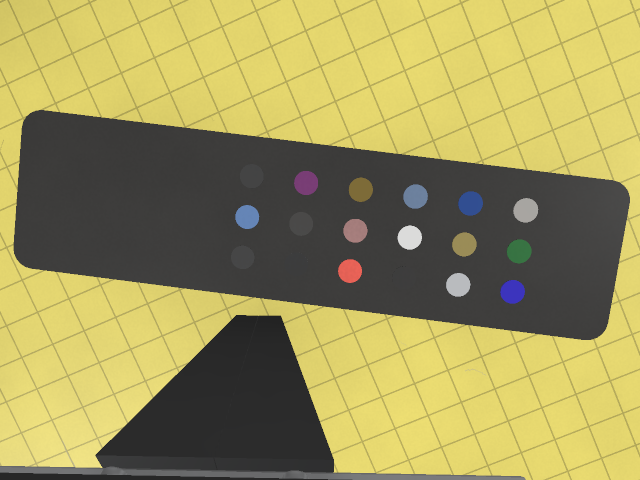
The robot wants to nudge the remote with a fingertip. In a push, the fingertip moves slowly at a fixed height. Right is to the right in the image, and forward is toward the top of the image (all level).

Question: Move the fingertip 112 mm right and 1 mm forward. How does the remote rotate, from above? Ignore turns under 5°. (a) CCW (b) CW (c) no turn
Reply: c
